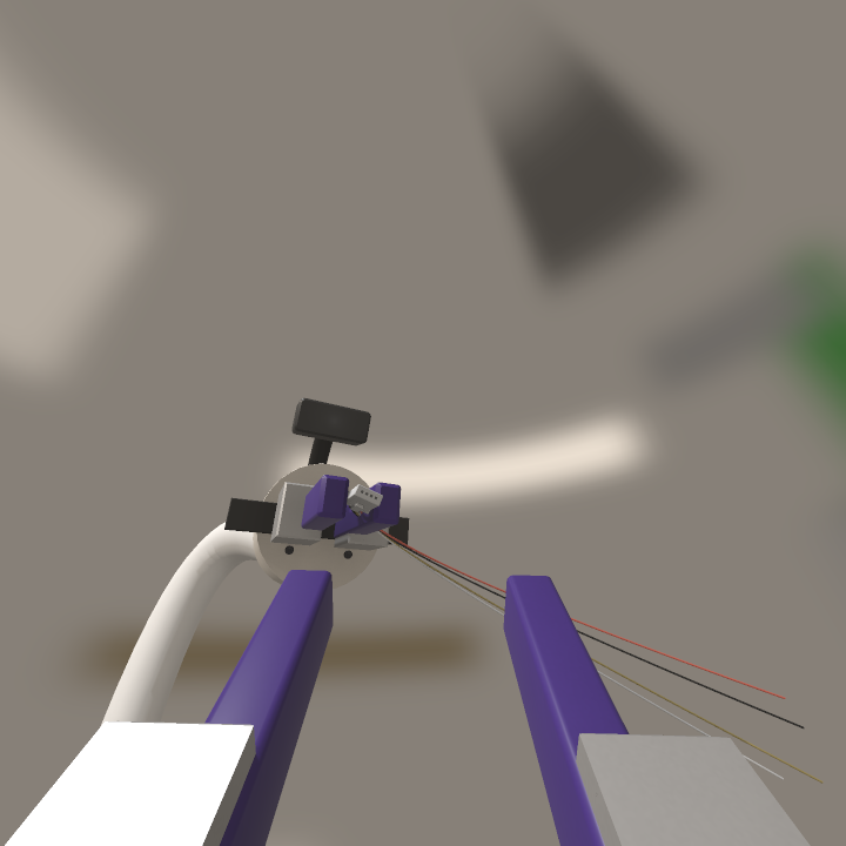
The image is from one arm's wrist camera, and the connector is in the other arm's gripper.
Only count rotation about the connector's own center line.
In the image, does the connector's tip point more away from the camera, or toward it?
toward
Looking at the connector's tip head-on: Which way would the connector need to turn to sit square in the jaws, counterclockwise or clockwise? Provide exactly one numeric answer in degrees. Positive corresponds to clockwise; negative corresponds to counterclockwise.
-18
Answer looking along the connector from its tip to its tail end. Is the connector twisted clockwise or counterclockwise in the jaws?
clockwise
